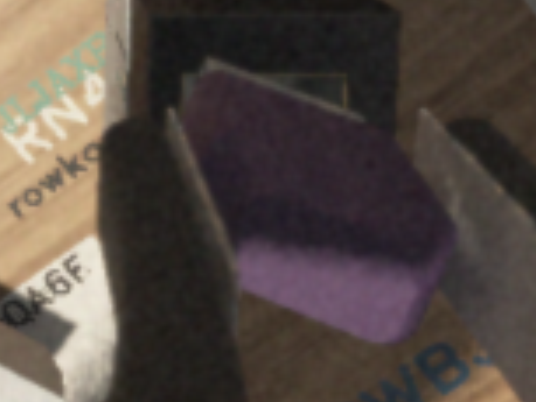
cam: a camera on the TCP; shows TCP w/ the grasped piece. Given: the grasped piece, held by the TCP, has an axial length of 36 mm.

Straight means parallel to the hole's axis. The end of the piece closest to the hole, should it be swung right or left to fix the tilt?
It should be swung left.

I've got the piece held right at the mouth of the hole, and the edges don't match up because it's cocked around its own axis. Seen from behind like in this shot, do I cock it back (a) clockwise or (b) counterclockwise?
b

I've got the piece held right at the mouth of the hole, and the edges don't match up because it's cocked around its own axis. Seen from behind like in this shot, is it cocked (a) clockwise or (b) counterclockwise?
a

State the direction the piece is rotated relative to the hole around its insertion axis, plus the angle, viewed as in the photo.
clockwise, 19°
